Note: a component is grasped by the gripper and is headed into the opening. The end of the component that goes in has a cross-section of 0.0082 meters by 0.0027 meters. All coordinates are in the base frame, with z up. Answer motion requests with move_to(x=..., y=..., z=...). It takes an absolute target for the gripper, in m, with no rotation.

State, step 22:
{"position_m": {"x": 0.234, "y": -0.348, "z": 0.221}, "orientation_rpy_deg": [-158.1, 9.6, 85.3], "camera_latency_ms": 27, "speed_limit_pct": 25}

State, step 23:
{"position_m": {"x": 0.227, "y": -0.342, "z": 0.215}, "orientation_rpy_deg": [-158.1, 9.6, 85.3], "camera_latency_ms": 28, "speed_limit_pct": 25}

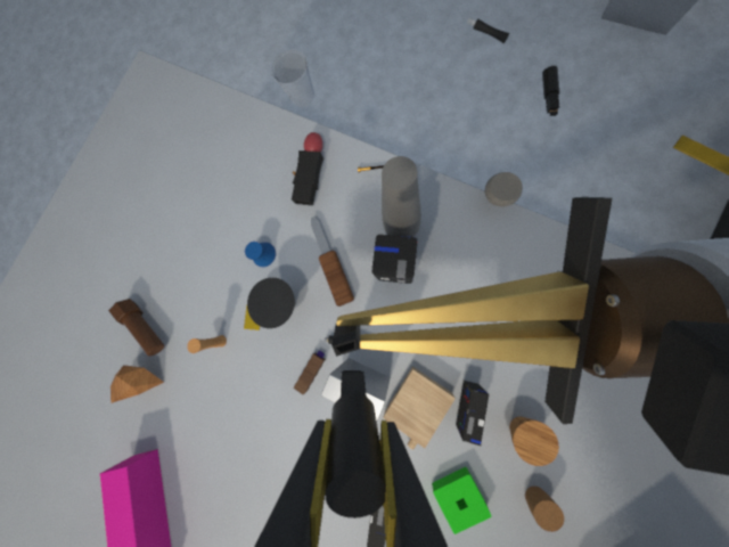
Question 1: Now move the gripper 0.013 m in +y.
move_to(x=0.227, y=-0.329, z=0.215)

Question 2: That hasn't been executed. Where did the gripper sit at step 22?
{"x": 0.234, "y": -0.348, "z": 0.221}
